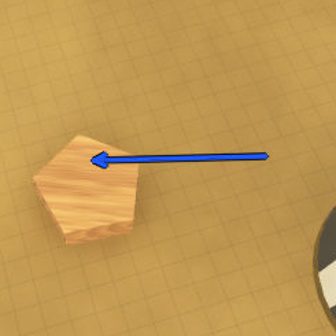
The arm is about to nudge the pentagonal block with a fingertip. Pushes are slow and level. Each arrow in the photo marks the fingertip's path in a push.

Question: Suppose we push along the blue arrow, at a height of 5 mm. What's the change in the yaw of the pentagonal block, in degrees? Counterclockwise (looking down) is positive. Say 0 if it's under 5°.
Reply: 48
